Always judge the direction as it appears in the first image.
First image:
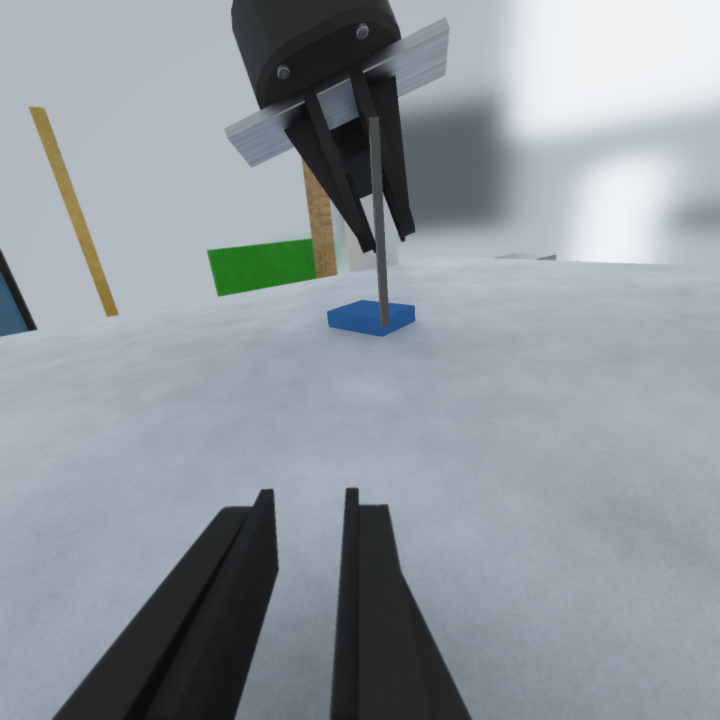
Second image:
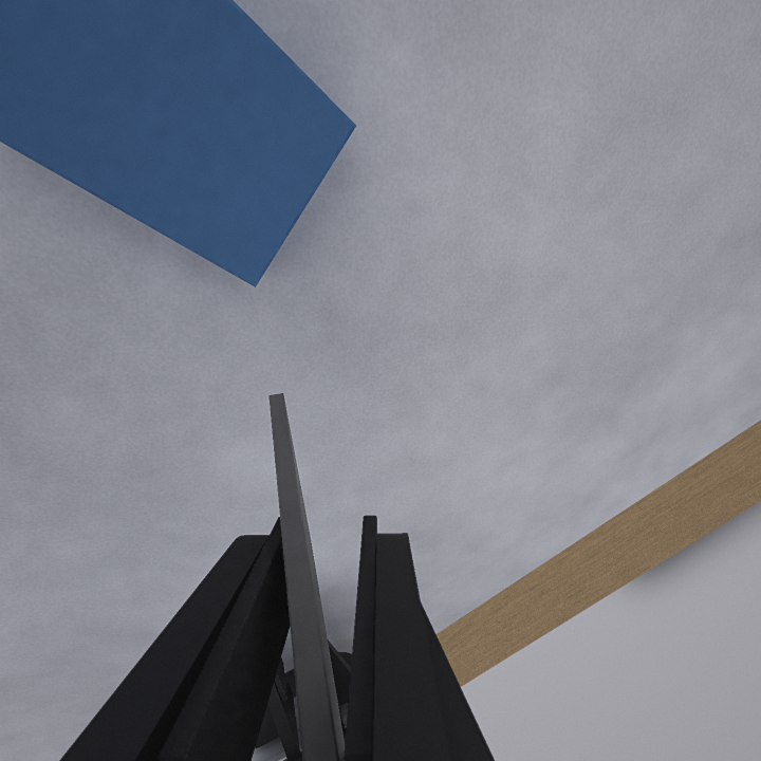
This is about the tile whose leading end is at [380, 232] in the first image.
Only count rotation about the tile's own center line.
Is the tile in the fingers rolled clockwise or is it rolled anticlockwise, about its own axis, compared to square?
clockwise
